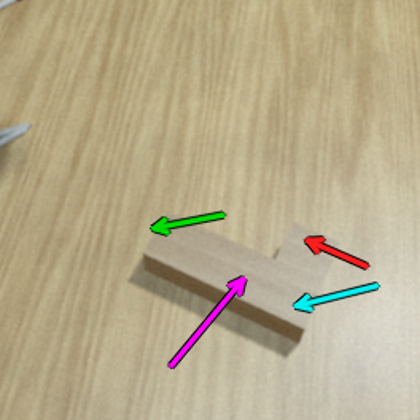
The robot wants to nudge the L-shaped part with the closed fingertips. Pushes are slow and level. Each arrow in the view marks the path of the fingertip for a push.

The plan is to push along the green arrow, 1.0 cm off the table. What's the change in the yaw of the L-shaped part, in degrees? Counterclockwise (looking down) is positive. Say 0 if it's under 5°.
12
